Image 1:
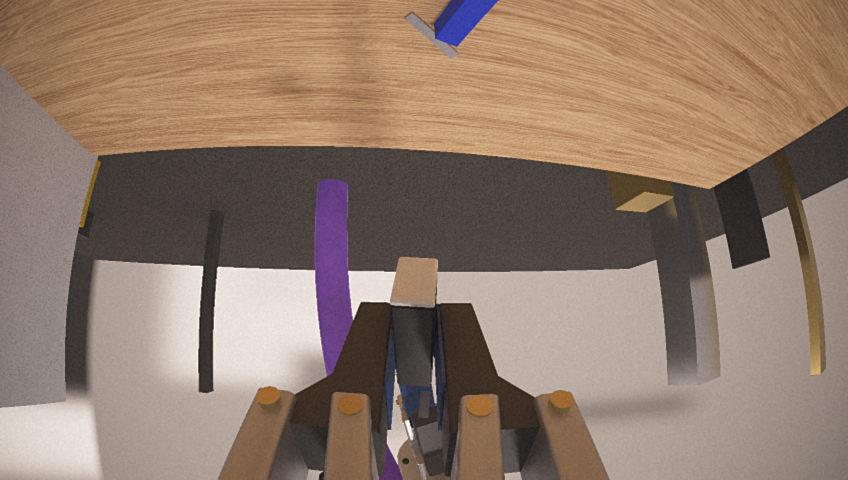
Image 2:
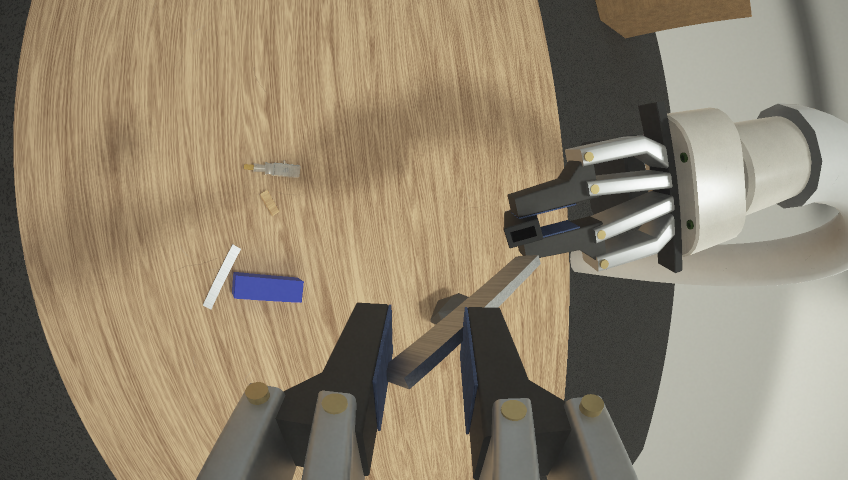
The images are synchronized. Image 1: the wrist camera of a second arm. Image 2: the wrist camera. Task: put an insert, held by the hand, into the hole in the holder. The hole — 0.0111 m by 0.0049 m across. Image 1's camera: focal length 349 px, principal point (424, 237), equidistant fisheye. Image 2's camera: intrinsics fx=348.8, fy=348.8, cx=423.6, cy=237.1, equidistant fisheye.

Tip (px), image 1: (424, 404)
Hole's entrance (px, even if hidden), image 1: (416, 364)
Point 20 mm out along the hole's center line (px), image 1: (417, 396)
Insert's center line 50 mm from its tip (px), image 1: (425, 401)
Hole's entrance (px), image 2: (523, 234)
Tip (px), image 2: (528, 260)
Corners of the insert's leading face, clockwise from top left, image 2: (515, 256), (538, 254), (540, 263), (518, 264)
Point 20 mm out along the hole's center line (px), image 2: (525, 249)
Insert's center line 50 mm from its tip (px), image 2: (444, 336)
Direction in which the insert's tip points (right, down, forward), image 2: [0.66, -0.37, 0.66]
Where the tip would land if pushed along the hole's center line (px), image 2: (525, 239)
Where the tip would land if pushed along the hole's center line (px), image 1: (424, 364)
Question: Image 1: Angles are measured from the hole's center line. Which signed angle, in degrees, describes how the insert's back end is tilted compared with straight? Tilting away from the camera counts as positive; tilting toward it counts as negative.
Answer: +30°
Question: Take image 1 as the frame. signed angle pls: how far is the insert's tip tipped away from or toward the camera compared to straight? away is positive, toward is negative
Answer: -30°
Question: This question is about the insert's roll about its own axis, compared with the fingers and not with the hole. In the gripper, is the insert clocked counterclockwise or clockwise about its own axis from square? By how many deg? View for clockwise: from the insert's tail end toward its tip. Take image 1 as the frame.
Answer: Counterclockwise, 27°
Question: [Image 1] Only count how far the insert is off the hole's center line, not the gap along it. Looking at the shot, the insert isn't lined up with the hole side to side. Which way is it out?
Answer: Right
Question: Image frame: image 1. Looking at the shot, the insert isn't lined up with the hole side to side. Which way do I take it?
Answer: Left
